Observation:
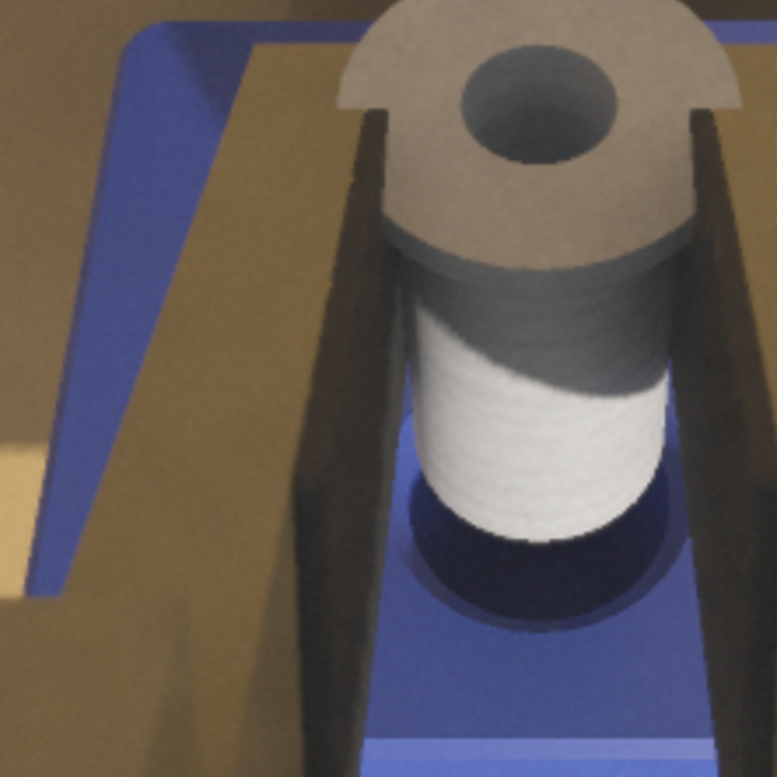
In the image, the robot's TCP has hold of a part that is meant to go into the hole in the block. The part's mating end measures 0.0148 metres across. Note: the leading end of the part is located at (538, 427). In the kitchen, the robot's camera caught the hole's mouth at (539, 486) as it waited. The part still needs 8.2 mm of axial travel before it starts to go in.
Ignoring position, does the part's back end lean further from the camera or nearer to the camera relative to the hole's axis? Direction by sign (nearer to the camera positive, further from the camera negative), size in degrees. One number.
-0.2
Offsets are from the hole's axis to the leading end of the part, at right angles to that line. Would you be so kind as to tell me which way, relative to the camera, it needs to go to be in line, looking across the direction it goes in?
Away from the camera
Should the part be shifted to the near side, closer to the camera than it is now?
No
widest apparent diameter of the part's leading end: 248 px
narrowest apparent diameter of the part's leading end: 216 px
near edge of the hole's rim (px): (539, 609)
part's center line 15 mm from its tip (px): (538, 278)
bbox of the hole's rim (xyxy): [407, 374, 670, 608]
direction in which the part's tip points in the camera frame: [0.00, 0.70, 0.72]
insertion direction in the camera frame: [0.00, 0.70, 0.72]
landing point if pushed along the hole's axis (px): (538, 498)
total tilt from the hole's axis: 0.2°
